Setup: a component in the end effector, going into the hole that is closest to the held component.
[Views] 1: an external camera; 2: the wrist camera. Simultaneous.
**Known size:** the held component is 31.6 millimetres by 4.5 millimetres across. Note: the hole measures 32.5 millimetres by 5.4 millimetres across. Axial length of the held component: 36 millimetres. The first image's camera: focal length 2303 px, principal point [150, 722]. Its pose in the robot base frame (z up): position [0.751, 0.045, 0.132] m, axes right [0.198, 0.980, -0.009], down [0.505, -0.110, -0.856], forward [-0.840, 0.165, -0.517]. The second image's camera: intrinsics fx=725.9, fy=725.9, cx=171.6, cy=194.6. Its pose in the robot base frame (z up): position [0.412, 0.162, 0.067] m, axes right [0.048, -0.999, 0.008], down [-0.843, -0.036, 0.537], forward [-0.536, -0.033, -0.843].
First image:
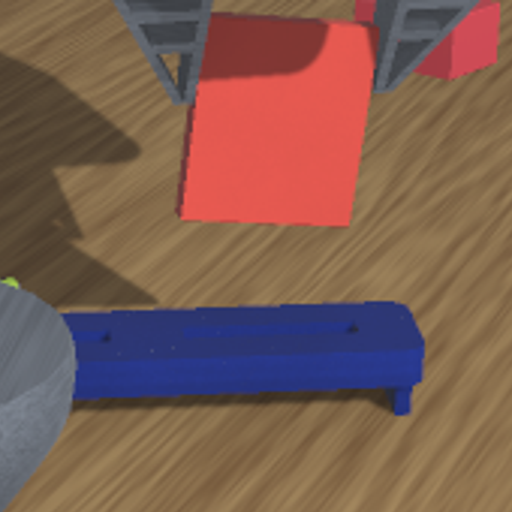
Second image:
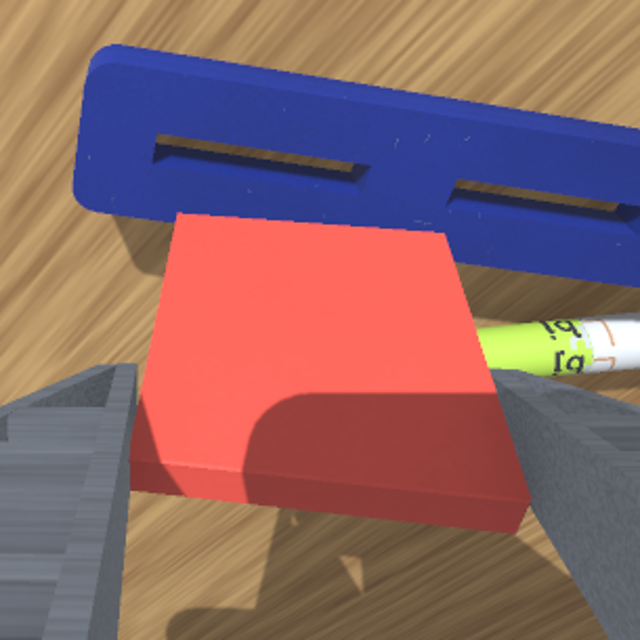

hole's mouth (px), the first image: [270, 329]
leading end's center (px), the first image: [262, 220]
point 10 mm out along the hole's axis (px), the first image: [271, 278]
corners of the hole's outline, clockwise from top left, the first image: [182, 327], [354, 321], [359, 331], [184, 338]
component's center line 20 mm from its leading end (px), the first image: [278, 109]
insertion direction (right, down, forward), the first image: [0.01, 0.86, 0.52]
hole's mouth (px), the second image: [261, 165]
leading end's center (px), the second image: [306, 237]
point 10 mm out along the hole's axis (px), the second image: [270, 201]
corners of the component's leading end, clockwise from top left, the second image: [177, 212], [444, 232], [436, 262], [177, 241]
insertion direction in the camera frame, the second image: [-0.01, -0.54, 0.84]
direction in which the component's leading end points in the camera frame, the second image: [0.12, -0.54, 0.83]
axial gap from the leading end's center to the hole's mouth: 2.22 cm
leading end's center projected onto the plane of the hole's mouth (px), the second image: [281, 148]
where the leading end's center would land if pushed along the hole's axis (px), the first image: [260, 336]
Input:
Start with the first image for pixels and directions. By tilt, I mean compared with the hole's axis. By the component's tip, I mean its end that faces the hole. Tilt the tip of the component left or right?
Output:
Right
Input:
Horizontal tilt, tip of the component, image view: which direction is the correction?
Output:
Right
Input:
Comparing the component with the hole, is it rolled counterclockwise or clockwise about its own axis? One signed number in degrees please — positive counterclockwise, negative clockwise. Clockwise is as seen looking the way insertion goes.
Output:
9
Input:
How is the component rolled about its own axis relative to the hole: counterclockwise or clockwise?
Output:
counterclockwise
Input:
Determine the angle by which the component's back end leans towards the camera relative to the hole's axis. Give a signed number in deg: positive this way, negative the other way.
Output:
-3
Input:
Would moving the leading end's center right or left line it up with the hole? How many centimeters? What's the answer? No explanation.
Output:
0.18 cm right
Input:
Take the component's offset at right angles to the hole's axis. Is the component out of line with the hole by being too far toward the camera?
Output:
Yes
